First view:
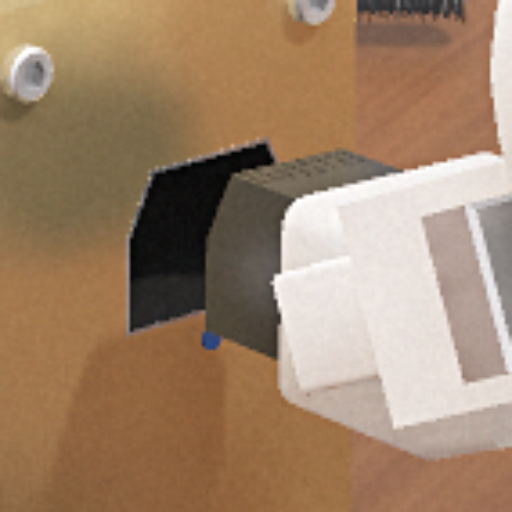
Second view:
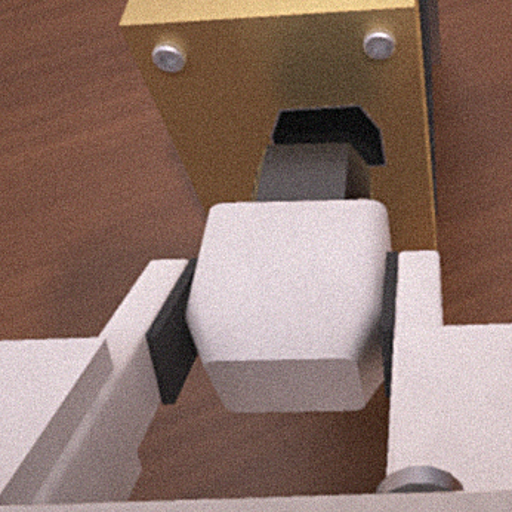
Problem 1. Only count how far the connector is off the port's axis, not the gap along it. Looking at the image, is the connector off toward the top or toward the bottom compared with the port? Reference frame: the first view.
It's off toward the top of the image.

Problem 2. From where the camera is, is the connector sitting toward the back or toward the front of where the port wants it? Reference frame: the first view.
front

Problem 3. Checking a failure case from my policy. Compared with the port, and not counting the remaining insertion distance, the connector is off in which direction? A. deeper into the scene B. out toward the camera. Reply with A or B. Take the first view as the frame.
B

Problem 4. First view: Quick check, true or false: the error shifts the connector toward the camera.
True

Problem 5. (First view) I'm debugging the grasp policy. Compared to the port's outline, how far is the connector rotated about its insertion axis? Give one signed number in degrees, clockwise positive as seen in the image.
1.9°

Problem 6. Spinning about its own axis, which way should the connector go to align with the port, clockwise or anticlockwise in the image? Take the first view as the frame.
It should go anticlockwise.
